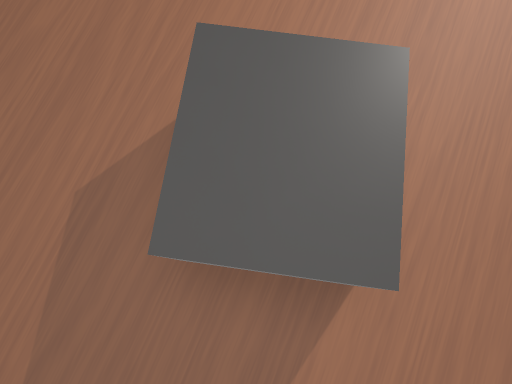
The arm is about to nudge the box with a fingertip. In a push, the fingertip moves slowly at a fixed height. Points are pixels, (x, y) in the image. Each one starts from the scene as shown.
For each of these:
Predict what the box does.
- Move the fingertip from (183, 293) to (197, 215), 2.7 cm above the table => It slides, and turns clockwise by about 20° (seen from above).
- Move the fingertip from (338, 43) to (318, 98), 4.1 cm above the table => It slides along with almost no turn.
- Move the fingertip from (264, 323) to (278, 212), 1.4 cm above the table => It slides along with almost no turn.
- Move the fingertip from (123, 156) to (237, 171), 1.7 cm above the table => It slides along with almost no turn.
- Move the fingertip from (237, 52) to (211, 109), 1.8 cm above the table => It slides, and turns counterclockwise by about 20° (seen from above).
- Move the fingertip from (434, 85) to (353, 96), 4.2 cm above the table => It slides, and turns counterclockwise by about 15° (seen from above).
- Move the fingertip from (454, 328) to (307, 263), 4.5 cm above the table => It slides, and turns clockwise by about 15° (seen from above).
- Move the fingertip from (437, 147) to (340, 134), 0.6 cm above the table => It slides, and turns counterclockwise by about 15° (seen from above).
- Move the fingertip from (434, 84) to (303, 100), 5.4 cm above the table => It slides, and turns counterclockwise by about 25° (seen from above).
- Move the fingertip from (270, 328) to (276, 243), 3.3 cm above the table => It slides along with almost no turn.
